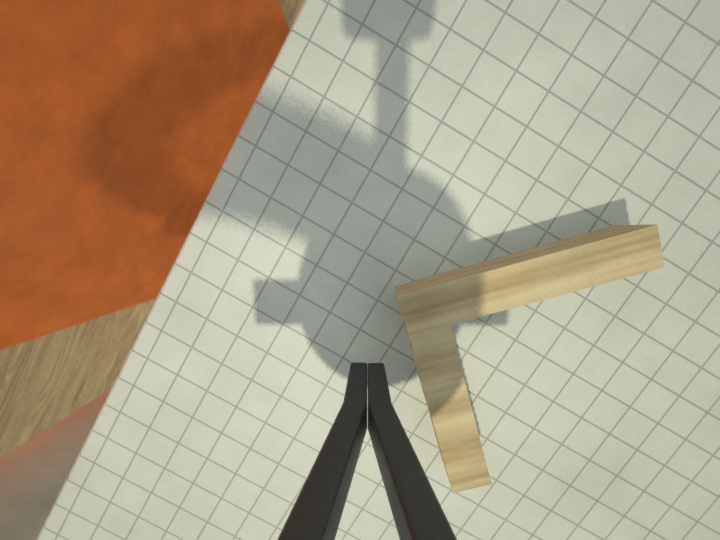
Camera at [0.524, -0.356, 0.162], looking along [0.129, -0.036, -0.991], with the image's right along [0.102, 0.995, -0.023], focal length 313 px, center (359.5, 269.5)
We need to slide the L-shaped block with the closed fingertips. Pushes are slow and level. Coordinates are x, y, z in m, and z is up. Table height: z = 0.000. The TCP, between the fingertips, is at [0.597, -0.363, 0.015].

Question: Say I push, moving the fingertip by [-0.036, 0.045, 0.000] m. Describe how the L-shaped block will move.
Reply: It slides, and turns clockwise by about 20° (seen from above).

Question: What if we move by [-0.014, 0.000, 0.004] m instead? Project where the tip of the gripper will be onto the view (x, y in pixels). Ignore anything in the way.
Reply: [364, 353]

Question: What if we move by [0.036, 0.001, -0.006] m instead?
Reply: [376, 435]

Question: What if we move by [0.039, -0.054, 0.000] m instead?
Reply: [271, 456]
